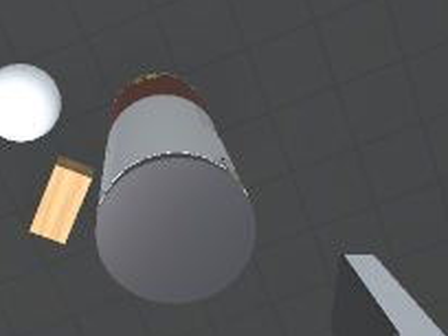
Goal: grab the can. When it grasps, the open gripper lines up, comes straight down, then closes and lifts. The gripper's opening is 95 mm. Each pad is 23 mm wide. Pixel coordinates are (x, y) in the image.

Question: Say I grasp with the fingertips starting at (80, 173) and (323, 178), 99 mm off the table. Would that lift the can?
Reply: Yes
